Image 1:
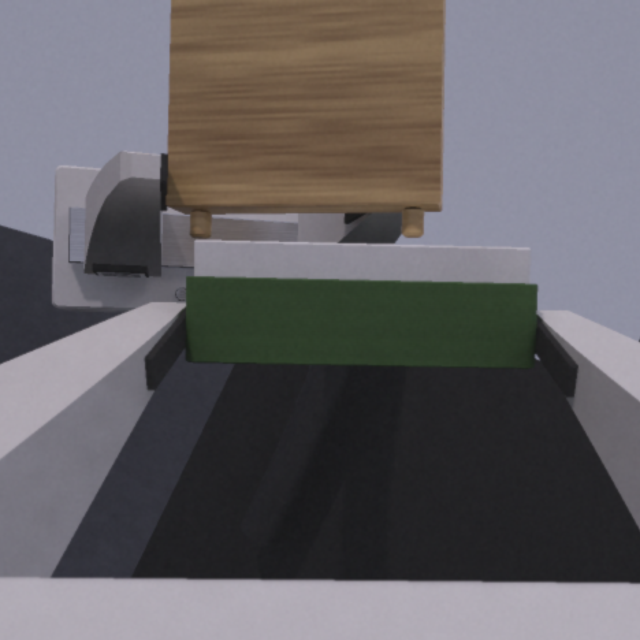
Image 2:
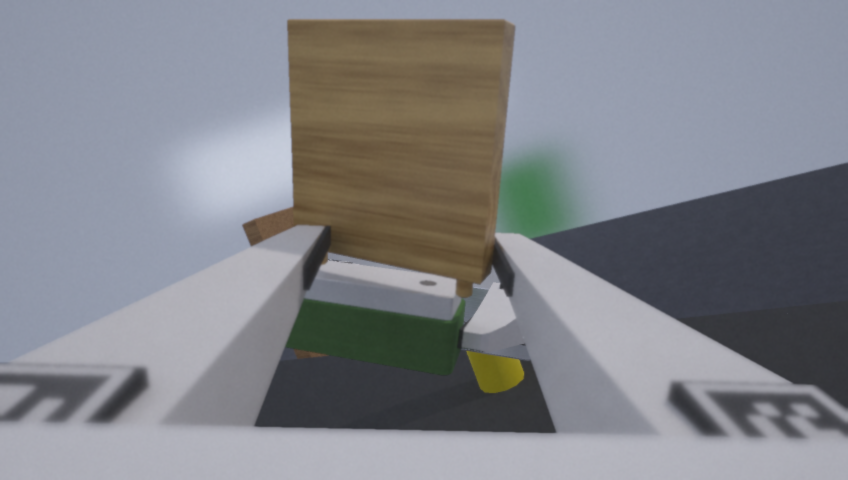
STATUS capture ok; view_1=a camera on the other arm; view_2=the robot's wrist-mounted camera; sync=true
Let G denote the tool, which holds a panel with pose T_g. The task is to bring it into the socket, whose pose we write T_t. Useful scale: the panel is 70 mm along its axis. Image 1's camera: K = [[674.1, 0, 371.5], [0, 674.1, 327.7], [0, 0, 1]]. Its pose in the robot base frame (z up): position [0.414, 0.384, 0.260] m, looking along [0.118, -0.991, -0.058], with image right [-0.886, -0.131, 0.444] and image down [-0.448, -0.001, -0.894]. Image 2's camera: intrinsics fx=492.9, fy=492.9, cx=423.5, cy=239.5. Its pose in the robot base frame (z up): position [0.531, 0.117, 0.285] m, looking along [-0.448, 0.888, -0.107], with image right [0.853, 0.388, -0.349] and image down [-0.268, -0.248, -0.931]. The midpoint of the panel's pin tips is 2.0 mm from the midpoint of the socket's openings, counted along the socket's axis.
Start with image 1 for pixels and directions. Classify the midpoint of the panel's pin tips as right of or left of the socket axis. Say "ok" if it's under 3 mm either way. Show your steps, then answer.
Leading end at [303, 237], socket at [363, 246]
Gap along the axis ≈ 2.0 mm
Pushed straight in, it lands at [303, 246]
Its miss has a component of 59.5 px left
Scale that way ≈ 4.66 px/mm
Offset = 59.5 / 4.66 = 12.8 mm
Answer: Left
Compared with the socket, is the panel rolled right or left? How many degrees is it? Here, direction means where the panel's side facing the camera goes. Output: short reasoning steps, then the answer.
Across its leading end, its midline runs from [190, 238] to [423, 236]
Matched to the socket, that would run from [183, 234] to [423, 239]
So it's rolled about 10° left
Answer: Left, 10°
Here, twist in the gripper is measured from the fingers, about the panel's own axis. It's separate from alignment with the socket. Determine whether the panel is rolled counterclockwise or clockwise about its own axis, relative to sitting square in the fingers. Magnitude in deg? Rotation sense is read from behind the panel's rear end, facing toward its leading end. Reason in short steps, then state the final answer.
Across its leading end, its midline runs from [190, 238] to [423, 236]
Square in the fingers, that would run from [179, 229] to [415, 244]
So it's rolled about 26° clockwise
Answer: Clockwise, 26°
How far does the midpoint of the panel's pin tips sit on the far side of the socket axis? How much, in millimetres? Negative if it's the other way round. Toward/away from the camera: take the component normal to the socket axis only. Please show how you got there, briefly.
Image 1: leading end at [303, 237], socket at [363, 246]
Image 2: leading end at [387, 278], socket at [354, 272]
Let g be the gap along the axis, d the offset away from image 1's camera, and s the offset to the right in image 1
s ≈ -12.8 mm
In image 1 it looks 1.6 mm out along the axis: 1.0 g - 0.05 d = 1.6
In image 2 it looks 9.7 mm across the axis (right is positive): -0.32 d - 0.95 s = 9.7
Solving: g = 2.0 mm, d = 7.7 mm
Answer: 7.7
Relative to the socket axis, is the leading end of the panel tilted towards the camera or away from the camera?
Towards
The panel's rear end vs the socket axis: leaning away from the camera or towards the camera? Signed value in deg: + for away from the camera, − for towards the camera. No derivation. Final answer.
5
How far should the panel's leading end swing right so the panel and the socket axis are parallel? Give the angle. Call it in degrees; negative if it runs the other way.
0
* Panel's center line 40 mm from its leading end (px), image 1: [307, 56]
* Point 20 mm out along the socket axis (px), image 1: [365, 149]
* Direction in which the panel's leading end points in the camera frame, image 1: [-0.02, 1.00, -0.02]
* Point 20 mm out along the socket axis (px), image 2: [356, 210]
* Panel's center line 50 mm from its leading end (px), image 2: [392, 103]
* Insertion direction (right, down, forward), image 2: [-0.07, 0.97, 0.23]
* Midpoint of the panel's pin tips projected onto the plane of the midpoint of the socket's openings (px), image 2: [387, 284]
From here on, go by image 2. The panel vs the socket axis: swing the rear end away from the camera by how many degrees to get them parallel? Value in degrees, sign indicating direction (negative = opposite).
5
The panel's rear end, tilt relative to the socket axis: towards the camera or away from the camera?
Towards
